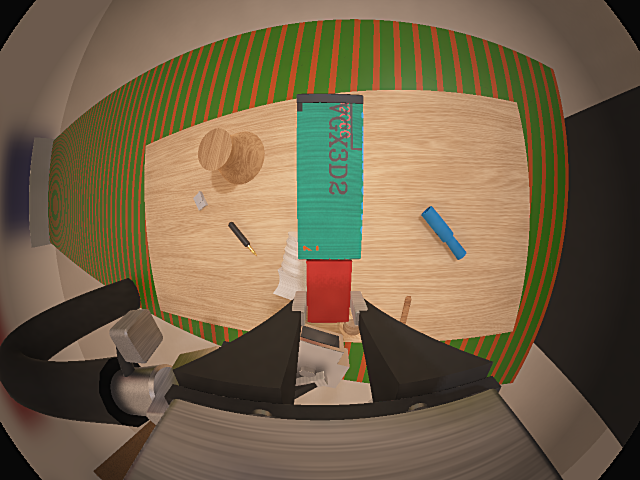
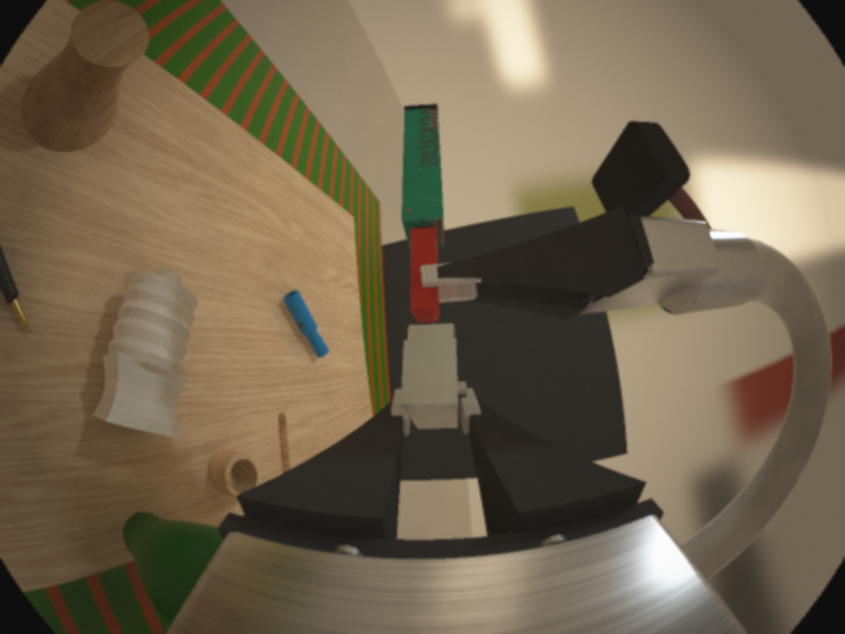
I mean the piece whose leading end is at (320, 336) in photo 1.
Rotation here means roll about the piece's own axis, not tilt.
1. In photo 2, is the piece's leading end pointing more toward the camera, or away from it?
Away
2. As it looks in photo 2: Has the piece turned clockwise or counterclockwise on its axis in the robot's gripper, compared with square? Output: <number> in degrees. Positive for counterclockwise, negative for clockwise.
6
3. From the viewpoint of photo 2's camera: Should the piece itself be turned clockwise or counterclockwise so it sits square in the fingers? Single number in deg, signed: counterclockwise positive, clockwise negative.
-6
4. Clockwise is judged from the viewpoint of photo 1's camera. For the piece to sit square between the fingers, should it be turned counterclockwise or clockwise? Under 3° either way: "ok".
Counterclockwise
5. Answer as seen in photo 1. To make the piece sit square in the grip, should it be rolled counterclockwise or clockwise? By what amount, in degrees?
6° counterclockwise
